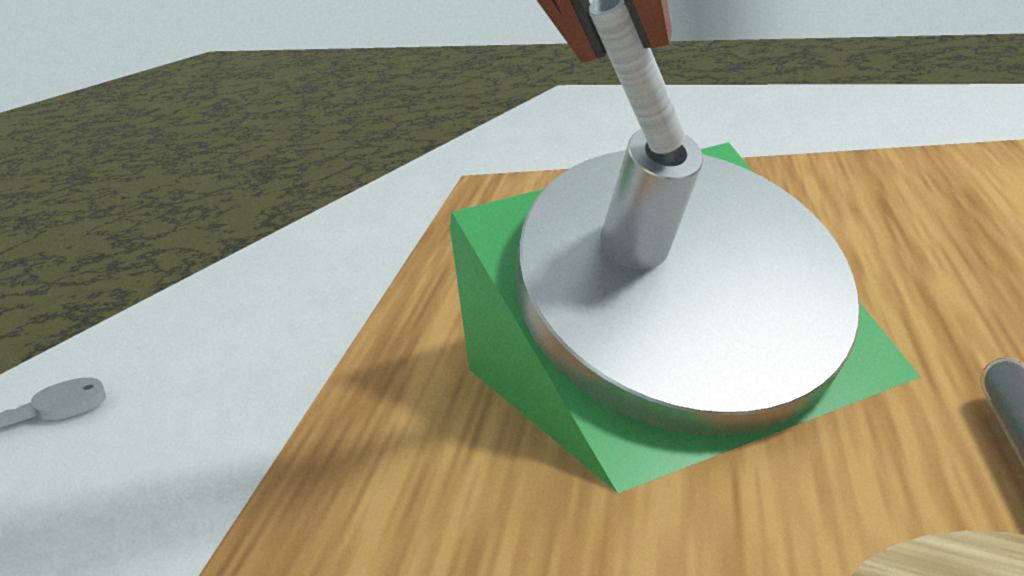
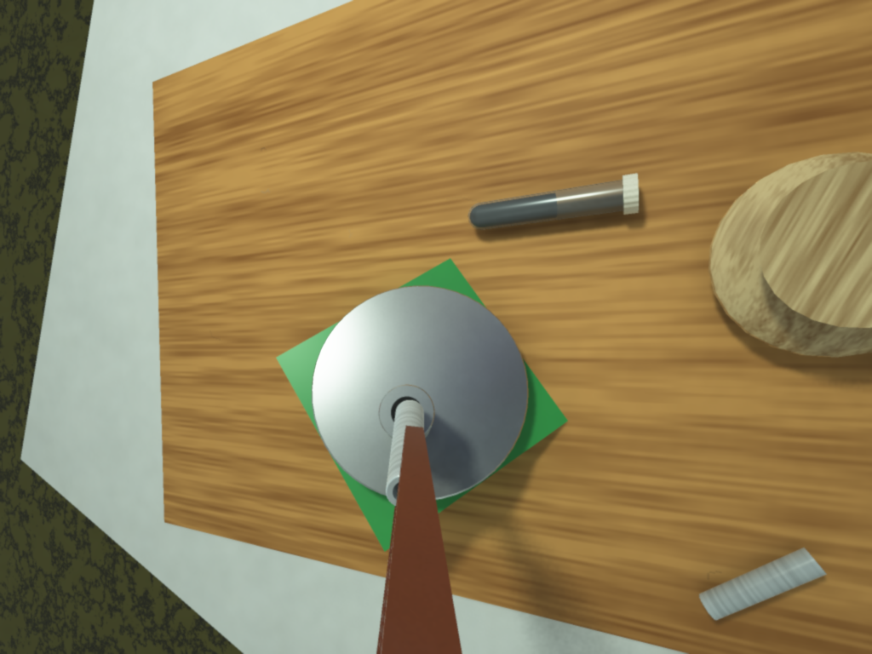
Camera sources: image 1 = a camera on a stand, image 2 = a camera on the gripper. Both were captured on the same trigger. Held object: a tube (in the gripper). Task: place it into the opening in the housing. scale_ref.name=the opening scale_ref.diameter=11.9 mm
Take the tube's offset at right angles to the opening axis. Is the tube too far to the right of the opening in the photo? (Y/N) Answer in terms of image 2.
Y

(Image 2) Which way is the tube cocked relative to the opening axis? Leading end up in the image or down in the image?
up

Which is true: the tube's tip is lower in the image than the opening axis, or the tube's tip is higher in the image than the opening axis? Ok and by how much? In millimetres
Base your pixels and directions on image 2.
0.9 mm lower

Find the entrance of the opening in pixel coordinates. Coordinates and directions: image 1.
(666, 151)

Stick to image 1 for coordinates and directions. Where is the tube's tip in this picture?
(667, 140)

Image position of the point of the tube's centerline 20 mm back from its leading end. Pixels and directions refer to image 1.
(643, 84)

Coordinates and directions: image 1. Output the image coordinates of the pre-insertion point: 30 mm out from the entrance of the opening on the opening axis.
(695, 64)

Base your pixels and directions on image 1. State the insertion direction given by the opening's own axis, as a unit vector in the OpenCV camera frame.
[-0.15, 0.64, 0.76]

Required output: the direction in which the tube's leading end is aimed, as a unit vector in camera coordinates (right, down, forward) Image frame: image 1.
[0.40, 0.64, 0.66]

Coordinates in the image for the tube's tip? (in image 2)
(409, 413)

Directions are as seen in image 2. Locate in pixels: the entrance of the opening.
(406, 412)

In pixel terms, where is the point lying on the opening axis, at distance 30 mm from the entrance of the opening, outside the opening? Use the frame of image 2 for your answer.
(404, 400)

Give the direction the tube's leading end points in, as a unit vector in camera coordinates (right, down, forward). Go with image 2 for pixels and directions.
[-0.04, -0.26, 0.97]

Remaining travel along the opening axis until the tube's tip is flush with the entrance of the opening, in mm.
5.0 mm

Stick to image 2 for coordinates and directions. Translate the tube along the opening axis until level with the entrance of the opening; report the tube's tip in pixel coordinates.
(410, 414)

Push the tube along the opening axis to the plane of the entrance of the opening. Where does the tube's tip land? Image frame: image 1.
(662, 153)

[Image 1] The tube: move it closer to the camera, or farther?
Farther
